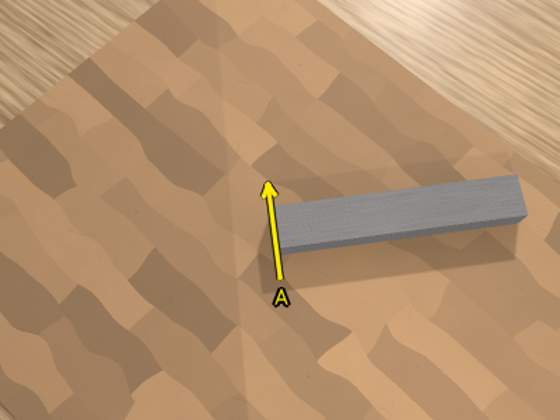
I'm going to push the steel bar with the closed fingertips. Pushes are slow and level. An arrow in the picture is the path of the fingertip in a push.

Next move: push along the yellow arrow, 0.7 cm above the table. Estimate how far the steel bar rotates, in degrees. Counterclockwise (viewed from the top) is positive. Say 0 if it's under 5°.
-27
